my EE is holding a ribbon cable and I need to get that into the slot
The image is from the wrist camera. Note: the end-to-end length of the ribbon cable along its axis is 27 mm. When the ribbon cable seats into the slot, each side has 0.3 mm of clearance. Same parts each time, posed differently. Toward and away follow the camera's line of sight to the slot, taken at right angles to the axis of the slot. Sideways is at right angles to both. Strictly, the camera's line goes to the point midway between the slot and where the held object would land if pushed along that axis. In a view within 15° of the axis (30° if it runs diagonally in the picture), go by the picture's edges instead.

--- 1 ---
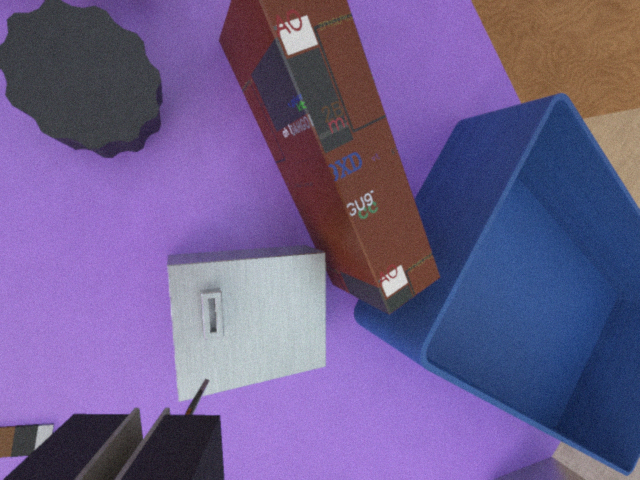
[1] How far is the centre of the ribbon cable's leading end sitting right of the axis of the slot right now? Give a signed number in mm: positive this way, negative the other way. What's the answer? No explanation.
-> -8.3
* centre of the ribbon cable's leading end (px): (199, 397)
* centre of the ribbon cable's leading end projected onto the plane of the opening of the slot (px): (191, 346)
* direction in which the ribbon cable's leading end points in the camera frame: [0.01, -0.20, 0.98]
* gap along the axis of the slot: 28.8 mm

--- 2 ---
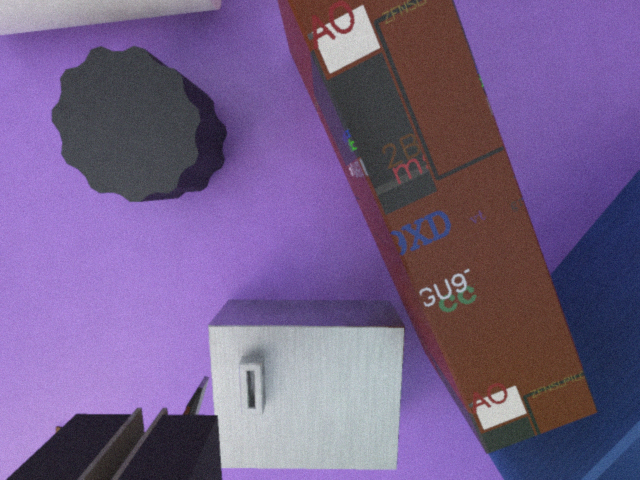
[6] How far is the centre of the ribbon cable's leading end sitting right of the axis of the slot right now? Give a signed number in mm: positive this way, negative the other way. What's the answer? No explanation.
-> -10.7
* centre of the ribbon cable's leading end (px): (201, 394)
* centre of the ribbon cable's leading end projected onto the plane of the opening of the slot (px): (216, 368)
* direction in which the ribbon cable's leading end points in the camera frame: [0.03, -0.23, 0.97]
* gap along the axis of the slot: 11.0 mm

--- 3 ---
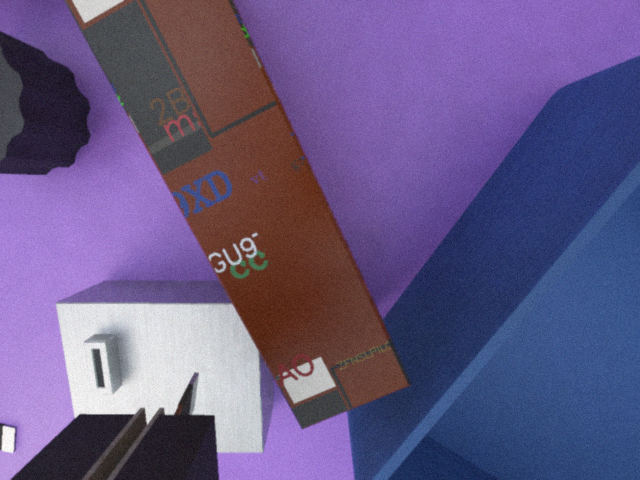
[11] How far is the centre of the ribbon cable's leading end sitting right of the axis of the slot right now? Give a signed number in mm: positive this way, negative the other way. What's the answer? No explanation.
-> +21.0
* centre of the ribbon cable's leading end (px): (194, 391)
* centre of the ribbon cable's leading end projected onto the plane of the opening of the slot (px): (208, 368)
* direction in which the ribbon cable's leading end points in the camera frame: [-0.03, -0.28, 0.96]
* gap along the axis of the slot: 9.4 mm
